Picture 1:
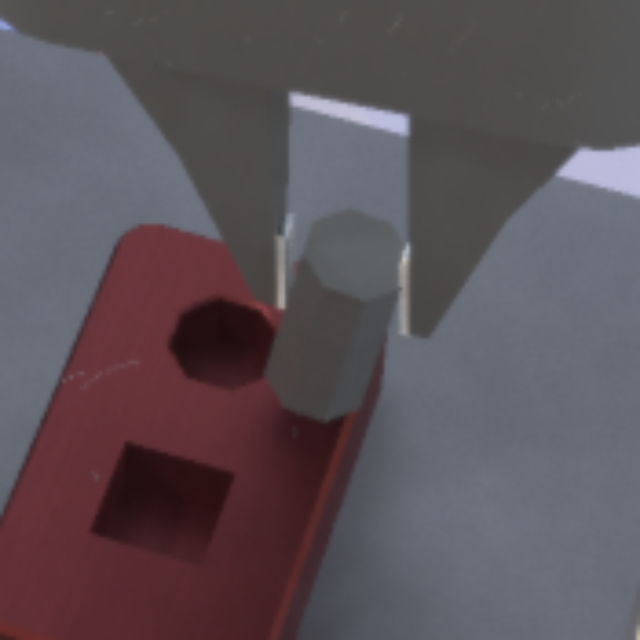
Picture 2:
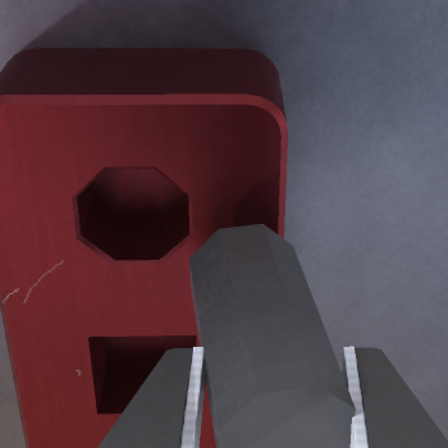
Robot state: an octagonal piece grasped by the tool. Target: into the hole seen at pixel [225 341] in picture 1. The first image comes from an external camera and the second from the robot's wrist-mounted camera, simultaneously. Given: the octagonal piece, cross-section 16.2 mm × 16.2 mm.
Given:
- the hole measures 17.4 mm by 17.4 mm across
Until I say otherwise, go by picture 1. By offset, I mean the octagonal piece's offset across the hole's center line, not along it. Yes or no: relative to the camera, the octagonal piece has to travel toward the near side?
No
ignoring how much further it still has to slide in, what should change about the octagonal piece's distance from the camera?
make it farther
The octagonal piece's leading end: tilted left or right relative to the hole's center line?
Left
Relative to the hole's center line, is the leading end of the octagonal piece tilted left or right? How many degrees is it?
Left, 8°
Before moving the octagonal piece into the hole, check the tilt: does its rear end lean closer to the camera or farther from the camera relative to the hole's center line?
Closer
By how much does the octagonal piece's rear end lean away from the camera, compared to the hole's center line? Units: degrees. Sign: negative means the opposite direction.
-2
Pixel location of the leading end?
(316, 375)
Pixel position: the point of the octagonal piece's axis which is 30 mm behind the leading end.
(354, 264)
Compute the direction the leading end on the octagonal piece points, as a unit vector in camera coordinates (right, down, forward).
[-0.14, 0.71, 0.69]
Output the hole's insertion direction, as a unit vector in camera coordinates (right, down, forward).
[-0.01, 0.75, 0.67]
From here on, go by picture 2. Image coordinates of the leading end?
(242, 269)
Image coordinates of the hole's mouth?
(133, 217)
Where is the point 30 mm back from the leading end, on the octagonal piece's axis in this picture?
(282, 421)
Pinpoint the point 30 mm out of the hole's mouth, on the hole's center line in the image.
(106, 355)
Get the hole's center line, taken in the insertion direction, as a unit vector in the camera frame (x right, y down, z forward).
[-0.04, -0.46, 0.89]
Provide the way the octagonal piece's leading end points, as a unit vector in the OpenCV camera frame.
[-0.19, -0.45, 0.87]
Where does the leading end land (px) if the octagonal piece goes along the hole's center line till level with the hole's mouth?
(241, 247)
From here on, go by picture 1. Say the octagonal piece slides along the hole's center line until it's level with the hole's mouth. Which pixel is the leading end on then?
(314, 397)
